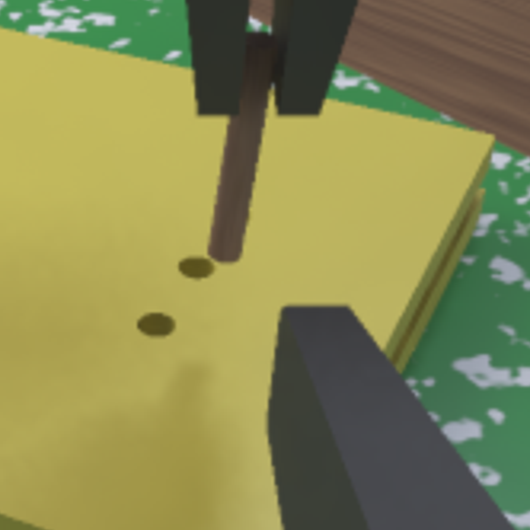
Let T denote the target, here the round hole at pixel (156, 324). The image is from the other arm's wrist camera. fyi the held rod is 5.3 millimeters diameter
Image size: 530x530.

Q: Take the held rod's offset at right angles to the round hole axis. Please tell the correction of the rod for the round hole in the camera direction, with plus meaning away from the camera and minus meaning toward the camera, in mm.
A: +1.7 mm
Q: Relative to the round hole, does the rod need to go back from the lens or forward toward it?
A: Back from the lens, 1.7 mm.
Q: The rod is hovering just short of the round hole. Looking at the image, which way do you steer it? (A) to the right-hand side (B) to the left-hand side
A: B
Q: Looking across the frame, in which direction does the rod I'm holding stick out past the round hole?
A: To the right.
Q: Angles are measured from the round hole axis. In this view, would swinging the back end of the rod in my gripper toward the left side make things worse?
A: No
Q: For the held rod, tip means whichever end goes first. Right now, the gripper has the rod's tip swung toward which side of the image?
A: Left
